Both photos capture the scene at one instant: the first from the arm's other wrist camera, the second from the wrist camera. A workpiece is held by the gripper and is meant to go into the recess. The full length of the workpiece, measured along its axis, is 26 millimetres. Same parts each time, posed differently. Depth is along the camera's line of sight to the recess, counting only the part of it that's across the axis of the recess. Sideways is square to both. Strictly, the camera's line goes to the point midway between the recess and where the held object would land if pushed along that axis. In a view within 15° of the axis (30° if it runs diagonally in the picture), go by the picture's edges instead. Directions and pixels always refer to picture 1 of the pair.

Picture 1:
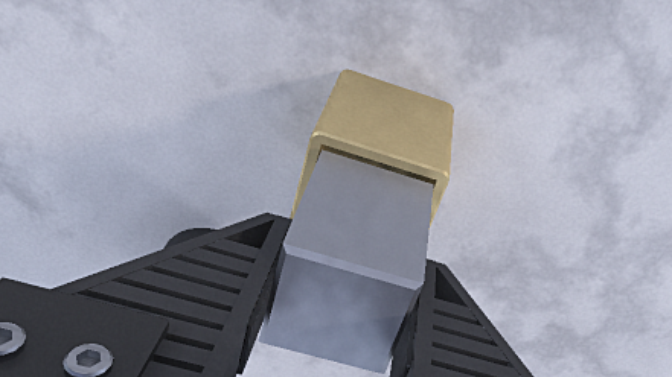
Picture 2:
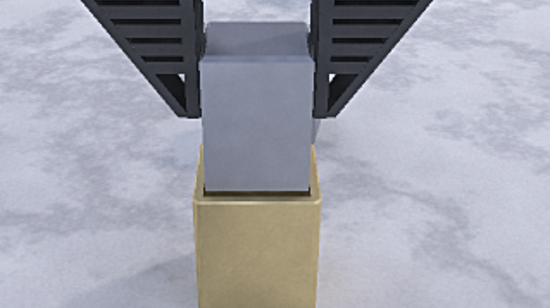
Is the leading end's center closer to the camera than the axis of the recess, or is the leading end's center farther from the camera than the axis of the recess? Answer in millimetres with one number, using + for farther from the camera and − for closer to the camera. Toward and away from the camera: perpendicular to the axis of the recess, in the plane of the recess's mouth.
0.0

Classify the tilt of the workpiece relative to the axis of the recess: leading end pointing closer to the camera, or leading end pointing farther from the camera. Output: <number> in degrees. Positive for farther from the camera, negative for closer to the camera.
0
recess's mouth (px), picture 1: (364, 209)
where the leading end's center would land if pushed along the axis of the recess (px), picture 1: (364, 209)
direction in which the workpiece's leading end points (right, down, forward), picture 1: [0.03, -0.56, 0.83]
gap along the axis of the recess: 0.2 mm

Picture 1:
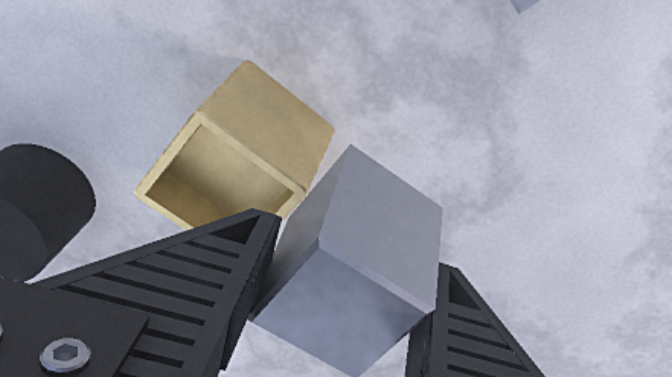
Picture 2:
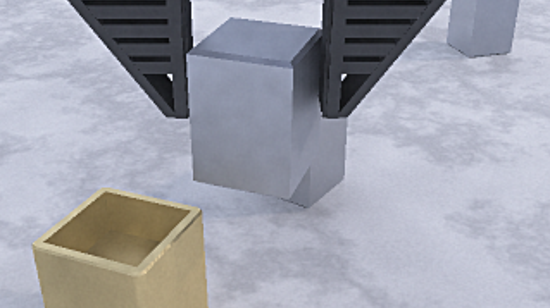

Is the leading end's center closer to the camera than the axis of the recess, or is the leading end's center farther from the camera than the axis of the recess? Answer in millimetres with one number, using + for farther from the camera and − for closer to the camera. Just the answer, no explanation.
-14.1

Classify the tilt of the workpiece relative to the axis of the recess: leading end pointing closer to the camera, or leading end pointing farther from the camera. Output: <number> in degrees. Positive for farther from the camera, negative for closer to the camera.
-2
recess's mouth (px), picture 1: (219, 193)
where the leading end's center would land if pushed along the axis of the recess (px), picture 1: (370, 191)
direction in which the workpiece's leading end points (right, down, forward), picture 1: [0.03, -0.56, 0.83]
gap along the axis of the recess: 6.2 mm

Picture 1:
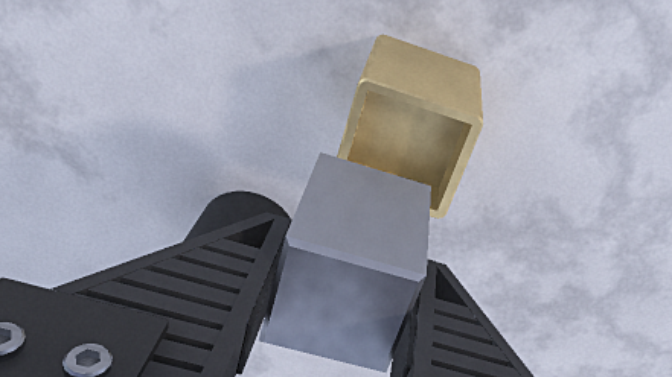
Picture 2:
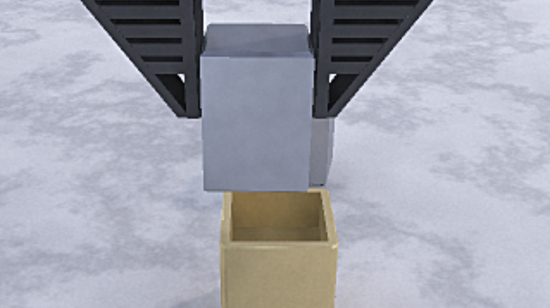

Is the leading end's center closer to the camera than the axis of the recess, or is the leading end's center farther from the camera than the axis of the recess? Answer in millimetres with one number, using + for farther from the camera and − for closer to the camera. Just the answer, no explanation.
5.8

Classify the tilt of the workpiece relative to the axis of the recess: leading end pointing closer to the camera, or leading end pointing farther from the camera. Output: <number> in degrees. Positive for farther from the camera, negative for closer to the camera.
2
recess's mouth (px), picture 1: (404, 153)
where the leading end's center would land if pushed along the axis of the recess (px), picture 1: (371, 174)
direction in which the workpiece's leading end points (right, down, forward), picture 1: [0.00, -0.51, 0.86]
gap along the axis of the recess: 13.8 mm

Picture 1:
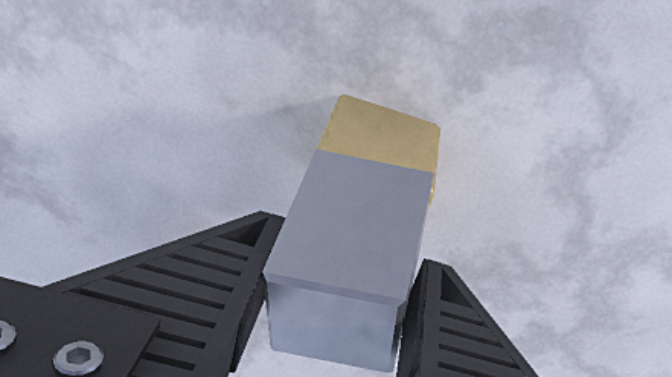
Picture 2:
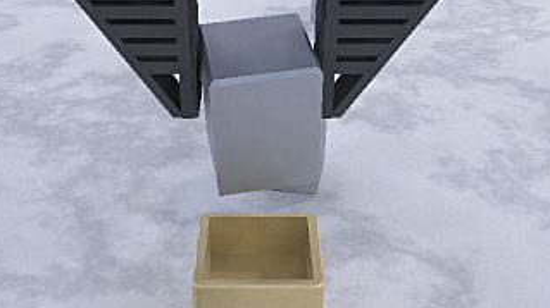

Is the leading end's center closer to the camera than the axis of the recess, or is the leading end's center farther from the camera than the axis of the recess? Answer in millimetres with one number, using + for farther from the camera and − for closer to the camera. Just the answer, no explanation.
-13.3

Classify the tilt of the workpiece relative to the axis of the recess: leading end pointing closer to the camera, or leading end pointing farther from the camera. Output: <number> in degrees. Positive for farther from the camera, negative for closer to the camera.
-12
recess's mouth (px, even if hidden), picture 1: (359, 220)
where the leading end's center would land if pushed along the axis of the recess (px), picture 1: (380, 165)
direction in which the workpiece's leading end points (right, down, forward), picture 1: [0.13, -0.71, 0.70]
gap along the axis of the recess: 11.3 mm
